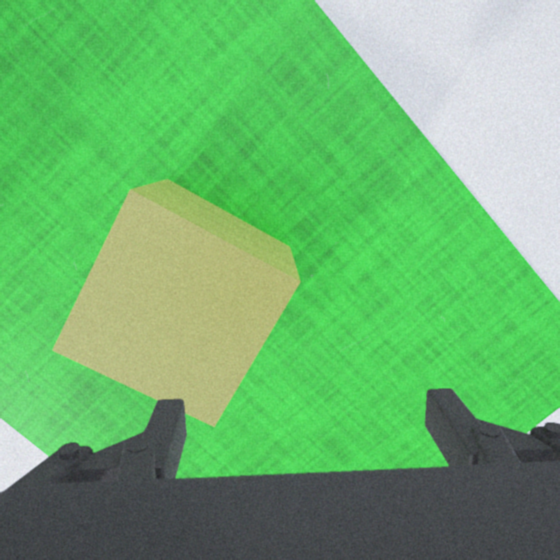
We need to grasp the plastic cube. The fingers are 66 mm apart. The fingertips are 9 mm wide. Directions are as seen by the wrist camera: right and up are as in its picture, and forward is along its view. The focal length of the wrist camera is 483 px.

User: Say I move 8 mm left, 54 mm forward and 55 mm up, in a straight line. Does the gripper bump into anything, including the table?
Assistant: Yes.

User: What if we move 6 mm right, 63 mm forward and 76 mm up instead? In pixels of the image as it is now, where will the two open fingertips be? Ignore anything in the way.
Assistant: (231, 185) and (393, 181)
